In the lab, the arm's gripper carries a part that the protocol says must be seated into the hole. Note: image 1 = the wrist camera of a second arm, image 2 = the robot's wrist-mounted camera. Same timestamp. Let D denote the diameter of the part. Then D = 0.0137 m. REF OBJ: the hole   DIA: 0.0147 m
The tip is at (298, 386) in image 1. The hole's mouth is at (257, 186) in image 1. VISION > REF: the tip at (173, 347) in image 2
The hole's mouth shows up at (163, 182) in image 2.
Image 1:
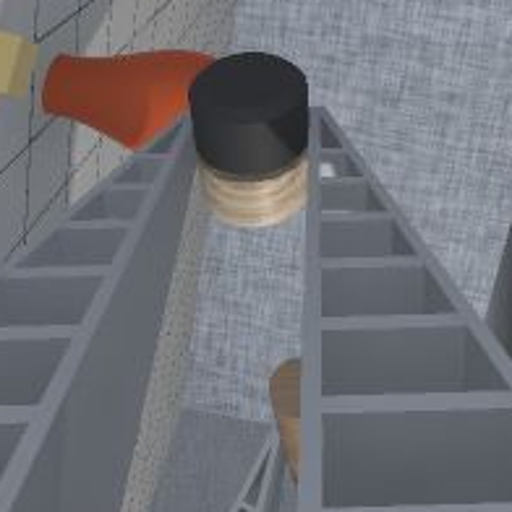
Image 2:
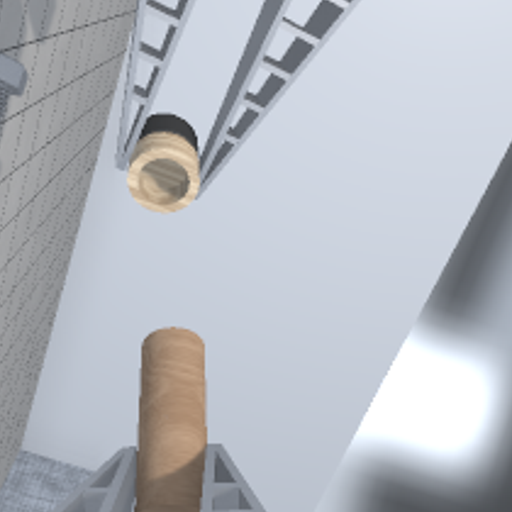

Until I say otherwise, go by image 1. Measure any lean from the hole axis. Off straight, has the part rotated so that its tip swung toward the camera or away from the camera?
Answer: Toward the camera

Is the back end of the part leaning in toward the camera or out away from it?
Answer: away

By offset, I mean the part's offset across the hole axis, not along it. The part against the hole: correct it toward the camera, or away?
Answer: toward the camera

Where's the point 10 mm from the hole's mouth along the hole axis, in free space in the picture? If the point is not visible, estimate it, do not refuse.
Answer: (261, 225)

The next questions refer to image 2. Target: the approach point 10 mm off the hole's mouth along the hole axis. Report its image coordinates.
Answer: (162, 201)

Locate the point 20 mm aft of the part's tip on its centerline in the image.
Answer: (172, 425)

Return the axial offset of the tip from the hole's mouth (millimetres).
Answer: 63.2

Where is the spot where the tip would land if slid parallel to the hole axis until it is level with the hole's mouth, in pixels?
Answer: (175, 195)

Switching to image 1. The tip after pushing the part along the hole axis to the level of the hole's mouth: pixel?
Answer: (283, 175)
